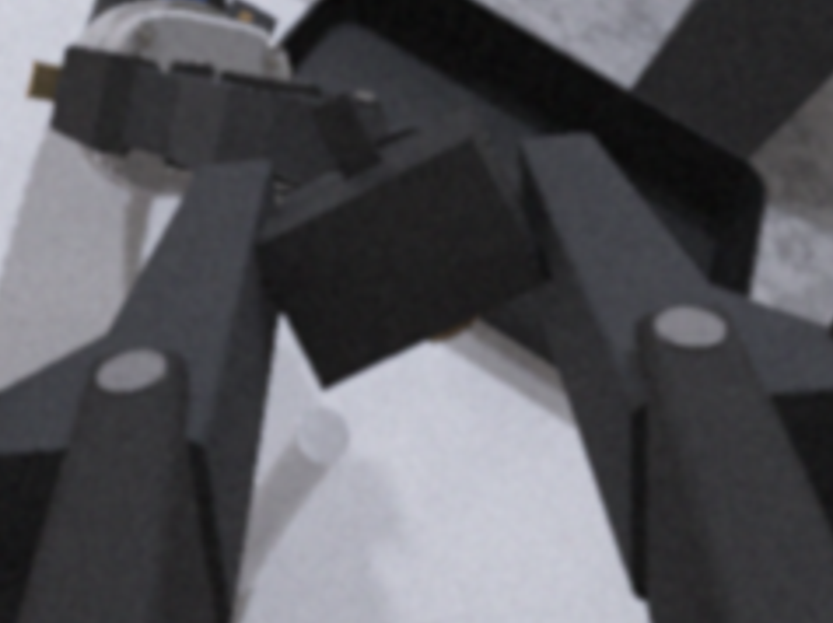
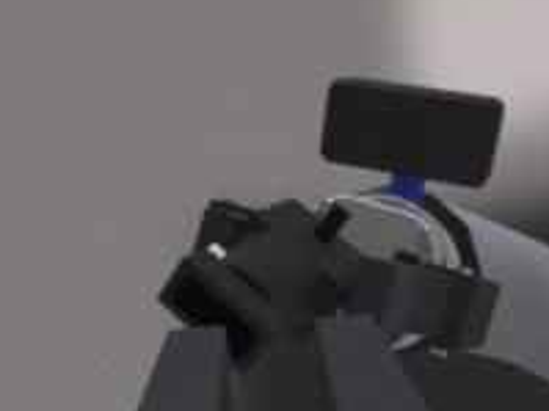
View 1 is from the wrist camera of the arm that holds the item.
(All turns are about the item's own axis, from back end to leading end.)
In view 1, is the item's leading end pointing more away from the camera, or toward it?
Away

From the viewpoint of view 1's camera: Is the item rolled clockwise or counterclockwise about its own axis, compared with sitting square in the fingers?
Counterclockwise

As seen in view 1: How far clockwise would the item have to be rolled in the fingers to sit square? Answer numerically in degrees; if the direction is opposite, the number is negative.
22.7

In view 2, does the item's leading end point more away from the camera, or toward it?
Toward
